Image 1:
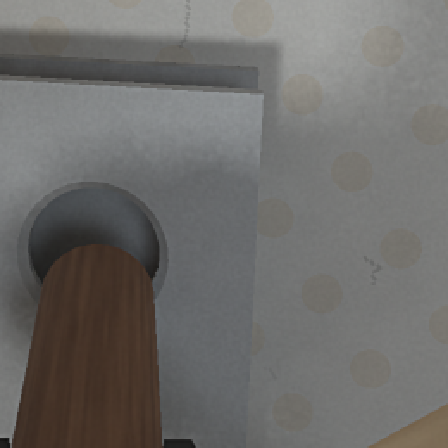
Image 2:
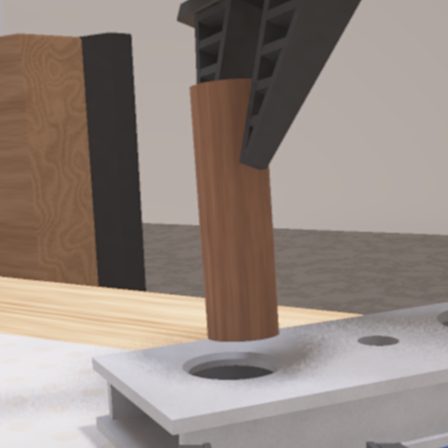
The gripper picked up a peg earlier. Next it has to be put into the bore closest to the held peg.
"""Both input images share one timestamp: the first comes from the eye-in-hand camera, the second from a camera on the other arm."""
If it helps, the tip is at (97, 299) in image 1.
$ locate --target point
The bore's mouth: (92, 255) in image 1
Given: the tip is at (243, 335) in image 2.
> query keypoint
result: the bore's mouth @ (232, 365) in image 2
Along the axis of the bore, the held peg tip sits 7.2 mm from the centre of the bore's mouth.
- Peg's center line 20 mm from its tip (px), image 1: (93, 358)
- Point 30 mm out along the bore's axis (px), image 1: (67, 337)
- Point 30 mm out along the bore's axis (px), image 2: (228, 254)
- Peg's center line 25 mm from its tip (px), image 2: (237, 242)
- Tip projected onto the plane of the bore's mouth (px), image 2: (244, 360)
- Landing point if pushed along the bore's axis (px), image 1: (102, 281)

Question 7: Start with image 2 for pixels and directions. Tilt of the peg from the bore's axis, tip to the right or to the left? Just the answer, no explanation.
Right

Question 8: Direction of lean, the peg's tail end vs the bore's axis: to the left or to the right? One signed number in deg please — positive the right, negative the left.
-2

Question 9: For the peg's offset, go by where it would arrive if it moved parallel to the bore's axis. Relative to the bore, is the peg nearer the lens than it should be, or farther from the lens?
Farther

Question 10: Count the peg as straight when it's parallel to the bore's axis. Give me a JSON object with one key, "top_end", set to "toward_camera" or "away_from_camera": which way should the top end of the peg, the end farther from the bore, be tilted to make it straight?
{"top_end": "toward_camera"}

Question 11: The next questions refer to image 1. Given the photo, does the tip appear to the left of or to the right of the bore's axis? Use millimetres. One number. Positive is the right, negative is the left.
3

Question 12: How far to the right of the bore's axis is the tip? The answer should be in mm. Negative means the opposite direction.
3
